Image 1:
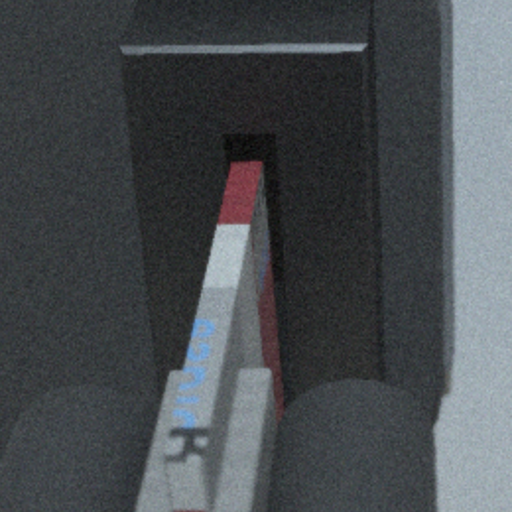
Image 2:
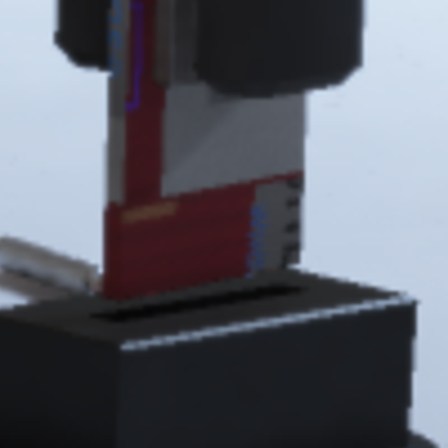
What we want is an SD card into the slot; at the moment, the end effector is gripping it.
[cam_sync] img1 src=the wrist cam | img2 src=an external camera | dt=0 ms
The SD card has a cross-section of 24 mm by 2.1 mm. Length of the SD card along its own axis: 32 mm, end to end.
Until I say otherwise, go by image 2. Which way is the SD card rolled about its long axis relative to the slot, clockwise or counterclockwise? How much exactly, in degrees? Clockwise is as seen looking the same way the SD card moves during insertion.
1 degree counterclockwise
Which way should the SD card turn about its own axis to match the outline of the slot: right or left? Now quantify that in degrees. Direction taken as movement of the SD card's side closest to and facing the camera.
1 degree left
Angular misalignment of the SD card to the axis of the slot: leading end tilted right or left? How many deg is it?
1 degree right
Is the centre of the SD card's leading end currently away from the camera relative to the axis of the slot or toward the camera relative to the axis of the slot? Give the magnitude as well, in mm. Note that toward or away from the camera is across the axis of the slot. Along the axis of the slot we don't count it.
0.2 mm toward
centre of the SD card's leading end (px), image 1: (260, 303)
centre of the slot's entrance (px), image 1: (260, 288)
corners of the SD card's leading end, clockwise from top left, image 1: (232, 160), (262, 160), (286, 432), (259, 433)
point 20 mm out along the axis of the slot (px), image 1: (231, 456)
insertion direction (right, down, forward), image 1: [-0.04, -0.47, 0.88]
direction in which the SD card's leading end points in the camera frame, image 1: [-0.03, -0.49, 0.87]
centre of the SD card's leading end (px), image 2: (202, 281)
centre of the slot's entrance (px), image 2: (200, 302)
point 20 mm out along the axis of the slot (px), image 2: (214, 76)
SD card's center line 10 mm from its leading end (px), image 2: (206, 168)
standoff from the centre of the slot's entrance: 1.9 mm
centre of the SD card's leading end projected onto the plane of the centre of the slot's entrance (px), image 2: (201, 303)
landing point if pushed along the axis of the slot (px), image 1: (263, 289)
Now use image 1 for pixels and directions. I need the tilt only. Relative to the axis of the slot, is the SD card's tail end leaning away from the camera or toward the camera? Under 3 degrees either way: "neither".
neither
